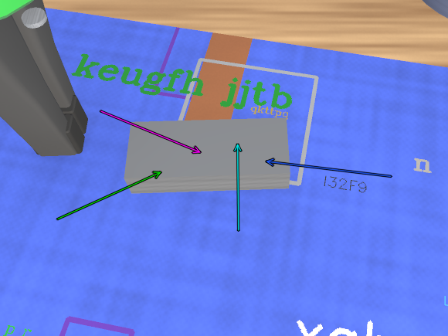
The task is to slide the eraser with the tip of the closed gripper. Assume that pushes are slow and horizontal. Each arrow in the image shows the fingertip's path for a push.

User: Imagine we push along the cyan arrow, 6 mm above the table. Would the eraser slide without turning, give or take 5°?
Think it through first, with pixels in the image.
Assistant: The push goes from (238, 230) to (237, 144).
In the image, it goes mostly up.
The center of mass is at (209, 155).
The push's line passes right of the center of mass.
Pushing up, right of the center of mass, turns it counterclockwise.
Answer: No.
